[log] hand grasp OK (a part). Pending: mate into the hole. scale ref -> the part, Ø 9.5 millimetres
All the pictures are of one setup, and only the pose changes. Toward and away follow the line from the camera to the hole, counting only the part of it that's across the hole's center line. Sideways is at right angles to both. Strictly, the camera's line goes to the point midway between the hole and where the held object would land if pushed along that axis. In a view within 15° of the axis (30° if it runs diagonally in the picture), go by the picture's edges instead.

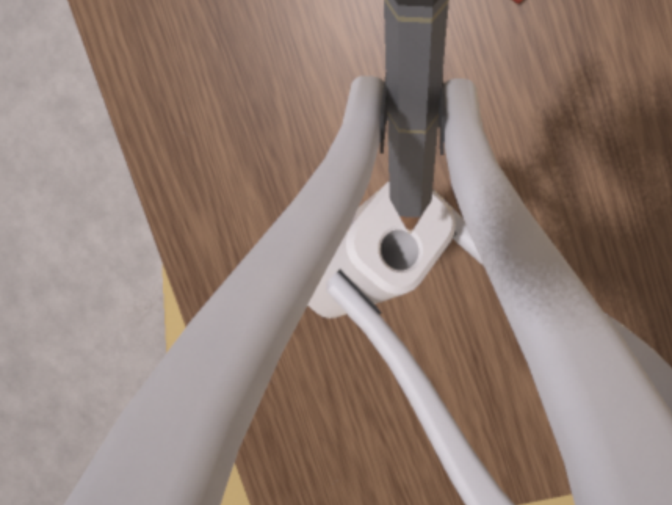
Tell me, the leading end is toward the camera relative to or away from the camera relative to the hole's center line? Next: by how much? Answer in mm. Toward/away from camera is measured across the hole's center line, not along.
4.9 mm toward

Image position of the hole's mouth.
[400, 249]

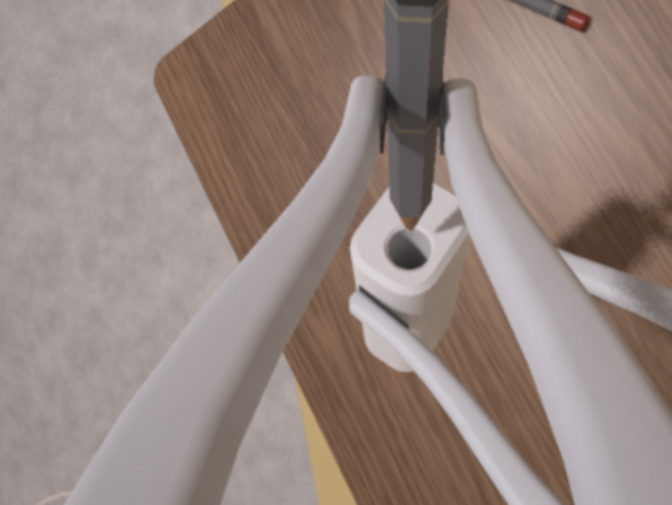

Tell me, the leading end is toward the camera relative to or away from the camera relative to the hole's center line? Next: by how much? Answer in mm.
0.0 mm

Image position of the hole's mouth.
[409, 247]

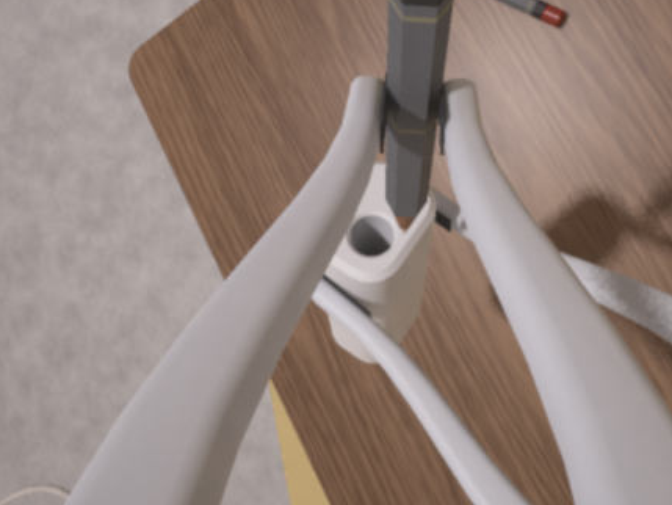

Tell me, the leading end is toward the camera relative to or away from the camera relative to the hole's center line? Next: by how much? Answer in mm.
2.2 mm toward

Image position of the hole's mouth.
[372, 234]

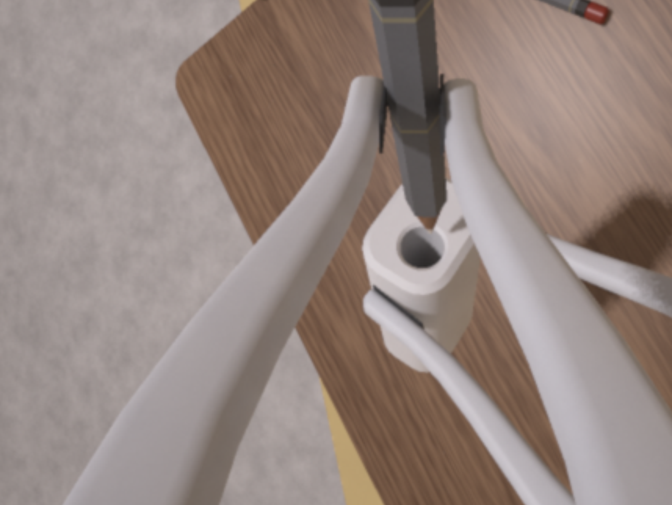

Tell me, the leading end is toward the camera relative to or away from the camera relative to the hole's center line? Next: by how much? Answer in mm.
0.6 mm away

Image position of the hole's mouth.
[422, 245]

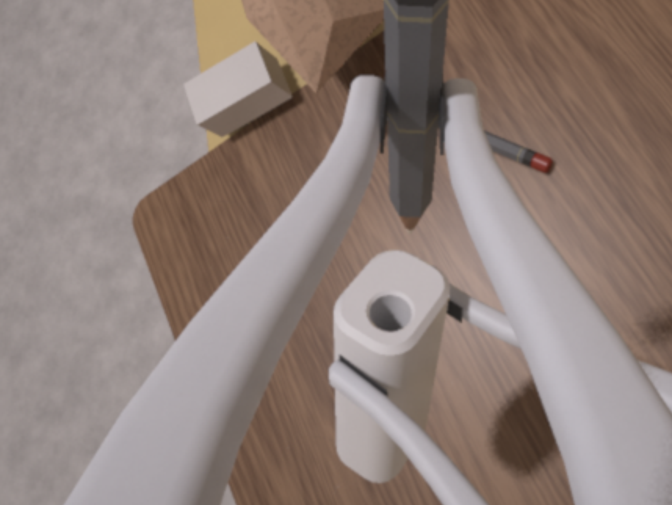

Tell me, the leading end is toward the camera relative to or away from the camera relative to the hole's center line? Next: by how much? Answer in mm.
4.0 mm away

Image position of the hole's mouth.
[390, 310]

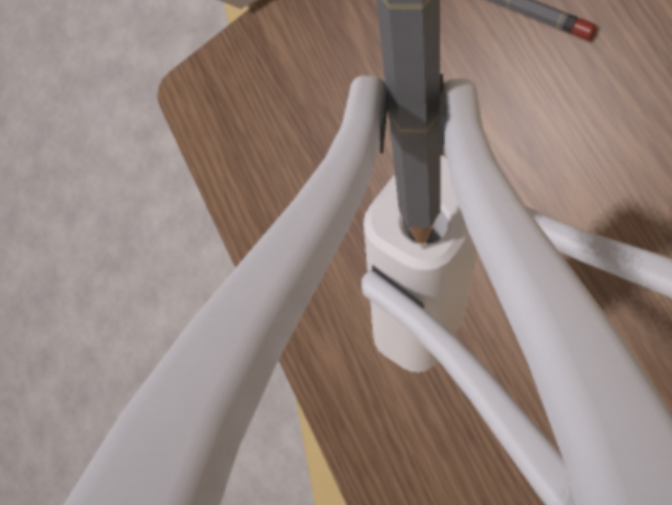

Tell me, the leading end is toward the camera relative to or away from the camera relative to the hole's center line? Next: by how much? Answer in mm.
7.5 mm toward

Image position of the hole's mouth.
[425, 221]

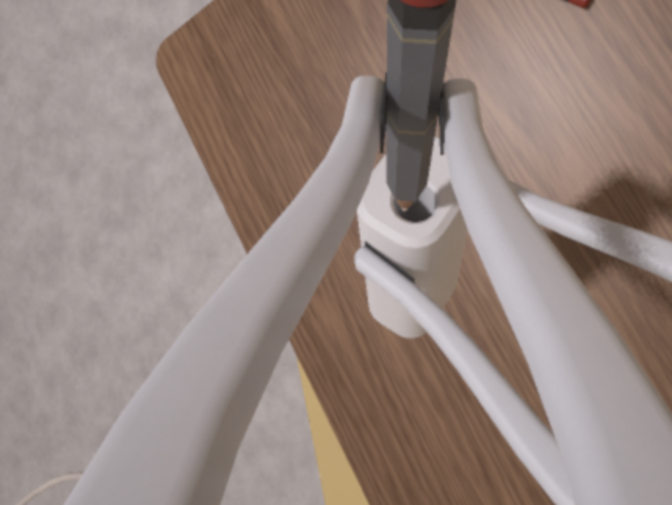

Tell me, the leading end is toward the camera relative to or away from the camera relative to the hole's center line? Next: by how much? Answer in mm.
4.1 mm toward

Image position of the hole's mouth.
[415, 200]

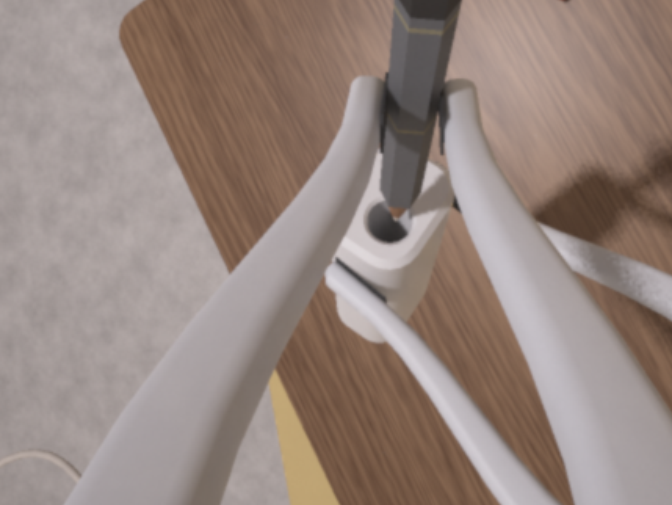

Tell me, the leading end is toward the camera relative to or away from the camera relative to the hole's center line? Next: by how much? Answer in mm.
0.3 mm away

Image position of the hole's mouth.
[390, 219]
